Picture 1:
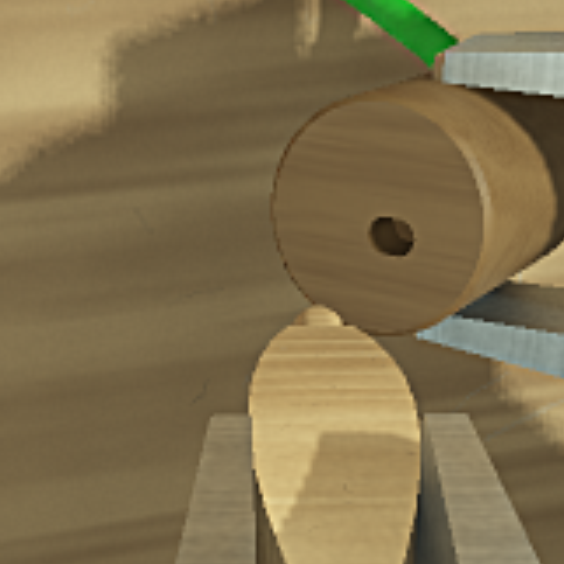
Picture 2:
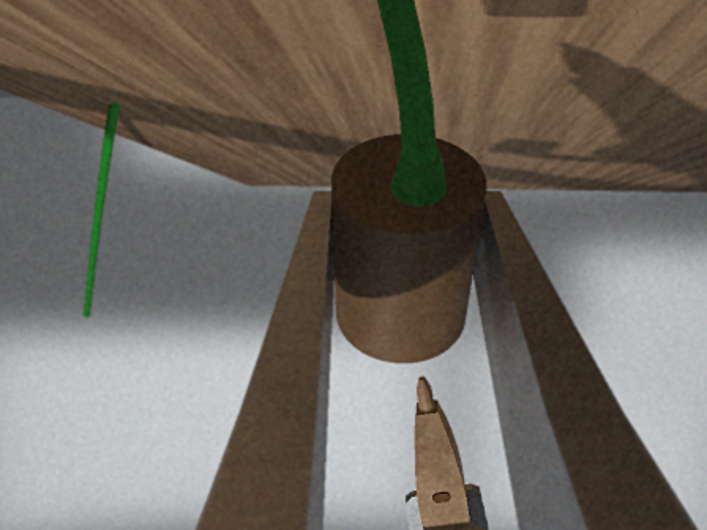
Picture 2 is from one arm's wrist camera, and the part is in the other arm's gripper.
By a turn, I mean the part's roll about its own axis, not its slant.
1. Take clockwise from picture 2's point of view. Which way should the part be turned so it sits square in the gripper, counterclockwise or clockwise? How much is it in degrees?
0°
